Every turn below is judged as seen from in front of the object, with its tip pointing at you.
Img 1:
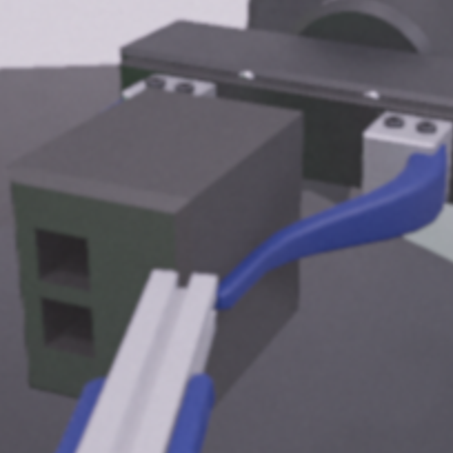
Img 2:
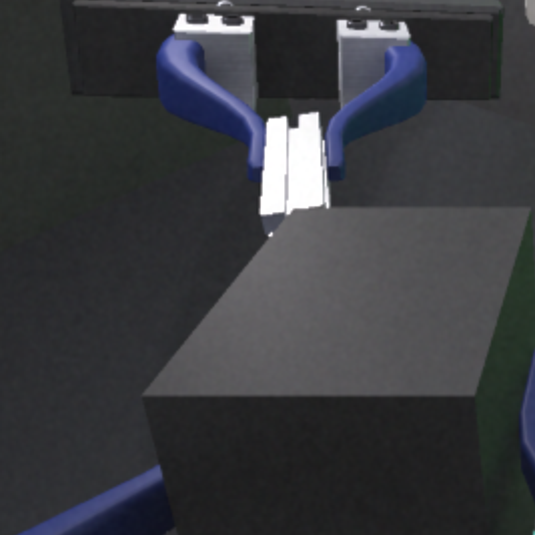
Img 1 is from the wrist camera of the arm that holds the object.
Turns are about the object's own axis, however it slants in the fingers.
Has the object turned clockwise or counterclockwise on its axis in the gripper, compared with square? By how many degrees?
counterclockwise, 9°
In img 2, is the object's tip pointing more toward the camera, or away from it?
toward
